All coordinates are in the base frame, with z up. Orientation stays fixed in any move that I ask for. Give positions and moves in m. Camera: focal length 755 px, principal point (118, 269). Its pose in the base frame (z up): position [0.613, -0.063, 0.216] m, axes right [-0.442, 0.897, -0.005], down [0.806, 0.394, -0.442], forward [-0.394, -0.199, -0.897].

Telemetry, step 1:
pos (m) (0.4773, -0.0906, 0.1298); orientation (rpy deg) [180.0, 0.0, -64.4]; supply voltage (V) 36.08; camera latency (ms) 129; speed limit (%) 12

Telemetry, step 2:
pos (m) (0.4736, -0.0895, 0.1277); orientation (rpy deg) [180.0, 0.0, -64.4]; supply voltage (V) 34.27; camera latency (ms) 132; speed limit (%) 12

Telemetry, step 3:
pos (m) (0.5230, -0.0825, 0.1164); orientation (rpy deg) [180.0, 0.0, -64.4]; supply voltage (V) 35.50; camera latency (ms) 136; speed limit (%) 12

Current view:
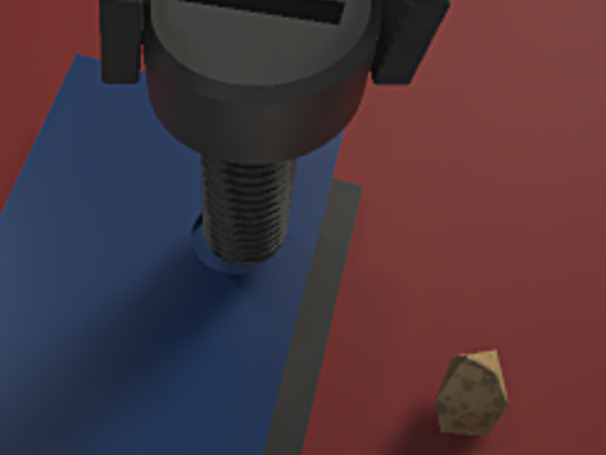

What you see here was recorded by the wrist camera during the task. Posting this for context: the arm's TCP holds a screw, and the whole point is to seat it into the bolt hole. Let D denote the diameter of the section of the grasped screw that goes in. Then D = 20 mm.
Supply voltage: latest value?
35.50 V
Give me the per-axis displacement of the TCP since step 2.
(0.0494, 0.0070, -0.0113)
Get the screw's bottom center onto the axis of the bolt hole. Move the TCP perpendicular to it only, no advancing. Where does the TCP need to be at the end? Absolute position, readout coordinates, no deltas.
(0.5235, -0.0847, 0.1164)
